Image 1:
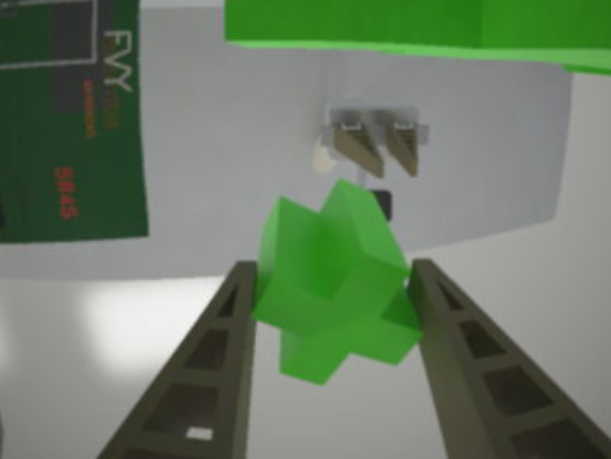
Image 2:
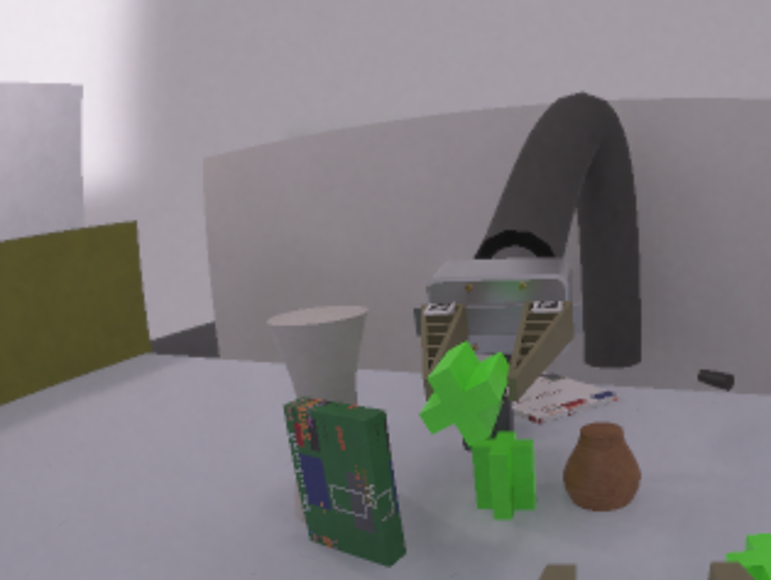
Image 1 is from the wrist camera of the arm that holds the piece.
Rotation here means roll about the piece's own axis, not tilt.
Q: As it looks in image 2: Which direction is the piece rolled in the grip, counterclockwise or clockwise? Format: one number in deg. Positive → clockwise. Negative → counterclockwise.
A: -26
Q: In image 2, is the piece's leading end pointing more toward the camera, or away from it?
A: Toward
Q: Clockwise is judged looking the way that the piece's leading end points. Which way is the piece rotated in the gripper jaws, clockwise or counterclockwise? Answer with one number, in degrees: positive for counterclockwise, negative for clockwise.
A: -26
